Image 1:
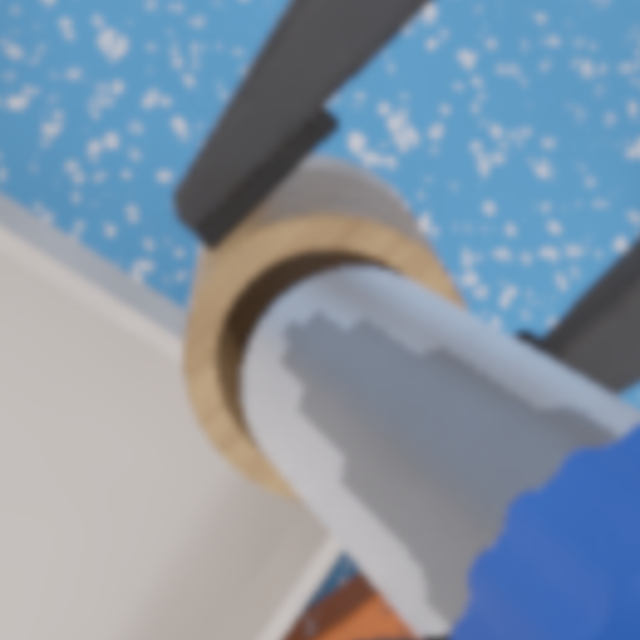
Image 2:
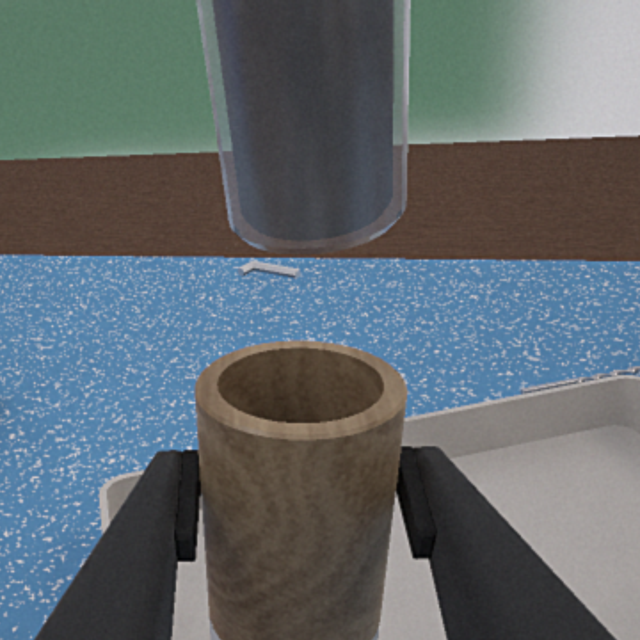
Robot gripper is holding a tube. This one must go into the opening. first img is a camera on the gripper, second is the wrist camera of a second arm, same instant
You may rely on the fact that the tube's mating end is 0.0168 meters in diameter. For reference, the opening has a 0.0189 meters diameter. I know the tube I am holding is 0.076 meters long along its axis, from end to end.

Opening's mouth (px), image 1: (331, 363)
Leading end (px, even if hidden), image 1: (355, 382)
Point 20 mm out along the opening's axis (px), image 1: (341, 418)
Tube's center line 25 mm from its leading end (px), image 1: (447, 458)
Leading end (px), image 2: (316, 218)
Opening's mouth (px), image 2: (300, 382)
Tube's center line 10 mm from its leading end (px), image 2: (309, 107)
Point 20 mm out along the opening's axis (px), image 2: (304, 198)
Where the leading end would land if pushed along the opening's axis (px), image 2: (310, 391)
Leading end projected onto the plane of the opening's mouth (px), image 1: (344, 334)

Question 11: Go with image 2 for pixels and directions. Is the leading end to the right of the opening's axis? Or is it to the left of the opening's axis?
Right

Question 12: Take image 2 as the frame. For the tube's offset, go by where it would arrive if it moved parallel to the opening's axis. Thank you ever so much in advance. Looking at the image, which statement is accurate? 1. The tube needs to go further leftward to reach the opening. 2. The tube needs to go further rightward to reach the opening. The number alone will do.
1

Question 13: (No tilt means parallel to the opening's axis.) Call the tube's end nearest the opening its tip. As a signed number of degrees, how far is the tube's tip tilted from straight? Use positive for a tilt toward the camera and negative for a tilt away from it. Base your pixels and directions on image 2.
-9°

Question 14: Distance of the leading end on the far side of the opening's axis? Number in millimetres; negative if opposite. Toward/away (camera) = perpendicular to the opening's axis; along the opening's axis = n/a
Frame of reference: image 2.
-2.3

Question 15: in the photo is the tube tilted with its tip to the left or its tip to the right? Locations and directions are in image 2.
right
